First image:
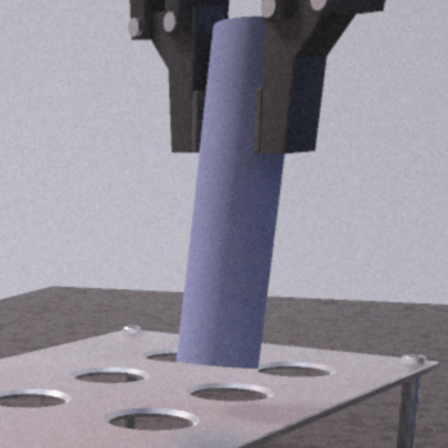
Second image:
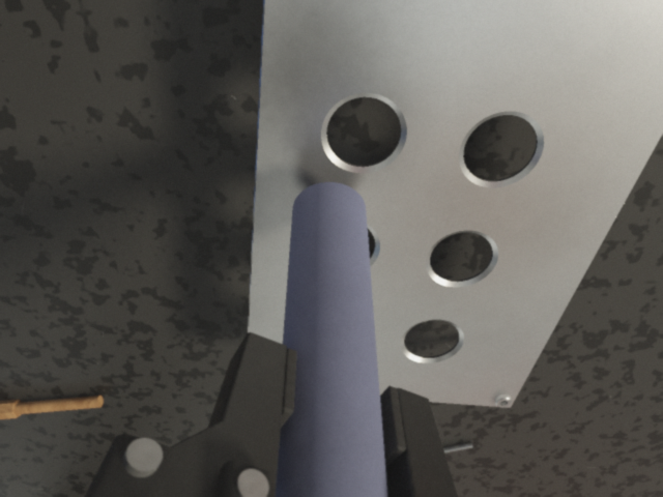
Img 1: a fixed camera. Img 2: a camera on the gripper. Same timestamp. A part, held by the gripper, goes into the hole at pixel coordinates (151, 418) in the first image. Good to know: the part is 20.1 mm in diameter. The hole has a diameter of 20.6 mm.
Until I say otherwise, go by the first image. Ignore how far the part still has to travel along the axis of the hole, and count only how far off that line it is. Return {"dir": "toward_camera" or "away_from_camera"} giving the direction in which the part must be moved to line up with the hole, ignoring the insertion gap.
{"dir": "toward_camera"}
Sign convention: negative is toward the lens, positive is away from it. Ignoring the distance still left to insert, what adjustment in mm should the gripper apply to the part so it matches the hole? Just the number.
-12.0
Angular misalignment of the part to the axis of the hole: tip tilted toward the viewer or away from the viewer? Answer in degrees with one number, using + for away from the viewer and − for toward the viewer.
-8.2
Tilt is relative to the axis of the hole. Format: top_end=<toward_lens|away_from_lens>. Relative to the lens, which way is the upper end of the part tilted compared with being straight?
top_end=away_from_lens
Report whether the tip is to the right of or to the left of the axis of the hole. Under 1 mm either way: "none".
Right
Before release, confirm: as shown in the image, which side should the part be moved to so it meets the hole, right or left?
Left
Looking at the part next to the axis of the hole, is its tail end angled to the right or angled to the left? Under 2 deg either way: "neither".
Right
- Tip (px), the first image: (217, 364)
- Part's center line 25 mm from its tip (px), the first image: (228, 264)
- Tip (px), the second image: (329, 211)
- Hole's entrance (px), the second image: (364, 135)
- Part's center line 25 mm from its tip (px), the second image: (329, 280)
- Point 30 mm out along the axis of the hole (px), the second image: (372, 191)
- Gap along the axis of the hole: 11.6 mm
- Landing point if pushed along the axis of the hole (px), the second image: (328, 189)
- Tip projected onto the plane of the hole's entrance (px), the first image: (214, 409)
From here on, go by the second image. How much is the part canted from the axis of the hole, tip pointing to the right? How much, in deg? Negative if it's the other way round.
1.3
